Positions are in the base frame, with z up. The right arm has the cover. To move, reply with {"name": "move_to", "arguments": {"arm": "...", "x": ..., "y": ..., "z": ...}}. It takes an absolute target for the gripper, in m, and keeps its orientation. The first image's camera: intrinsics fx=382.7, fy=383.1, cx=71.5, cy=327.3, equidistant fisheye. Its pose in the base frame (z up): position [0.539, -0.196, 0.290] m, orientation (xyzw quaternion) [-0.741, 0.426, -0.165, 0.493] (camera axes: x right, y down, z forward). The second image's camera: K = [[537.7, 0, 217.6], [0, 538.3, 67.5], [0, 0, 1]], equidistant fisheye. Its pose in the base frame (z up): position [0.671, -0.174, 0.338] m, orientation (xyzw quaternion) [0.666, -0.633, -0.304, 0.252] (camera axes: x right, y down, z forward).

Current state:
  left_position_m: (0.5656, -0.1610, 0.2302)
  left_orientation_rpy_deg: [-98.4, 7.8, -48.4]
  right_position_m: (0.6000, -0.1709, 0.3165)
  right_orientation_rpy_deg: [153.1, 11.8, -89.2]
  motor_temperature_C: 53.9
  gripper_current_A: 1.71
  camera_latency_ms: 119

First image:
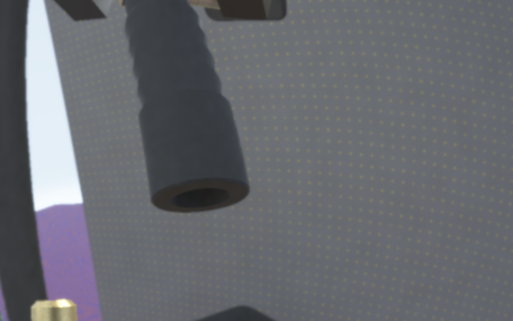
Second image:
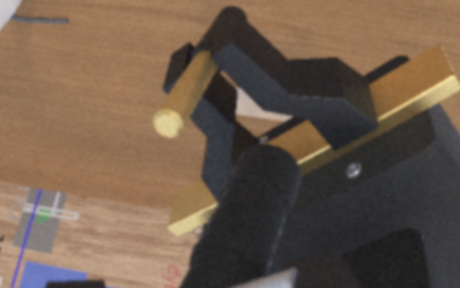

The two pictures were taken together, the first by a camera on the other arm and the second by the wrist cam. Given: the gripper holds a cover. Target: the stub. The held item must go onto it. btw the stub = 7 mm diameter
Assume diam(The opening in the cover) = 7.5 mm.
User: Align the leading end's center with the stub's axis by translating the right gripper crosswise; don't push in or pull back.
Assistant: {"name": "move_to", "arguments": {"arm": "right", "x": 0.5985, "y": -0.1470, "z": 0.3135}}
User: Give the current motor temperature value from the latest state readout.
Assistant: 53.9 C
